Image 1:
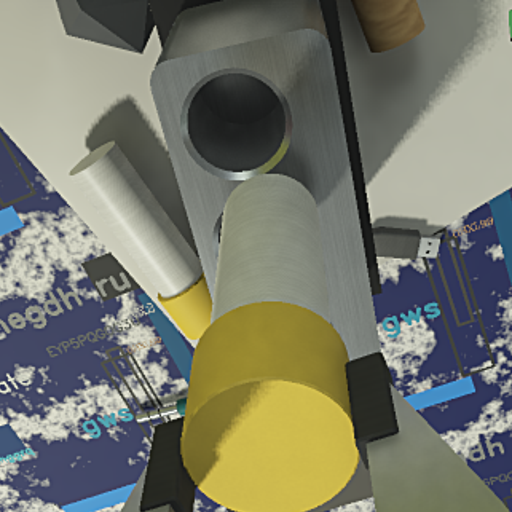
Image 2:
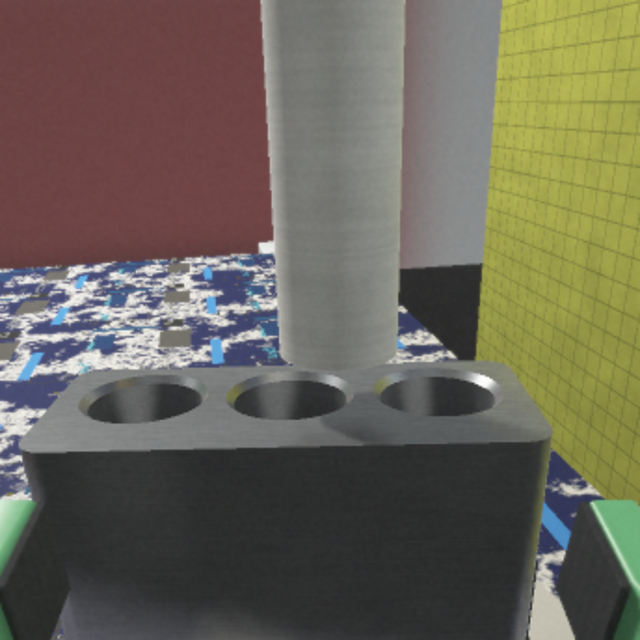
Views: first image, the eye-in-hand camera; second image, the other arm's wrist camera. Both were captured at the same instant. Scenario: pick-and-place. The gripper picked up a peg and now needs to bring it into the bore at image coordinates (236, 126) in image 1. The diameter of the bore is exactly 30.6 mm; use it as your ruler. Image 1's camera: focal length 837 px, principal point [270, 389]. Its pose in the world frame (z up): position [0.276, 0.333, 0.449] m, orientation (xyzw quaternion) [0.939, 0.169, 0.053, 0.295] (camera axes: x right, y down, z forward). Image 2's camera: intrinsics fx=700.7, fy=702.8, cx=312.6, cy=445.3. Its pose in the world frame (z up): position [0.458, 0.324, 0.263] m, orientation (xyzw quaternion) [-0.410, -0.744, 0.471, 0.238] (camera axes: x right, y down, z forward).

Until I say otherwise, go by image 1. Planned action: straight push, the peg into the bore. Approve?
No. Move the peg 12 mm to the left and 24 mm toward the viewer. Then push it straight in.
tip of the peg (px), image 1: [270, 219]
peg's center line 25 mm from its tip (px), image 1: [270, 255]
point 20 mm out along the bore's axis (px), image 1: [233, 148]
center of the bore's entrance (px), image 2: [437, 390]
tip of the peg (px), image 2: [338, 350]
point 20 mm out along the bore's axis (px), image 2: [441, 317]
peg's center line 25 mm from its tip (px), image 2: [336, 250]
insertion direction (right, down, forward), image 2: [0.03, 0.90, 0.44]
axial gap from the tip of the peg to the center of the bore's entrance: 14 mm
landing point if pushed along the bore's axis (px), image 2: [339, 399]
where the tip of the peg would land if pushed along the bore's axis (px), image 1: [270, 202]
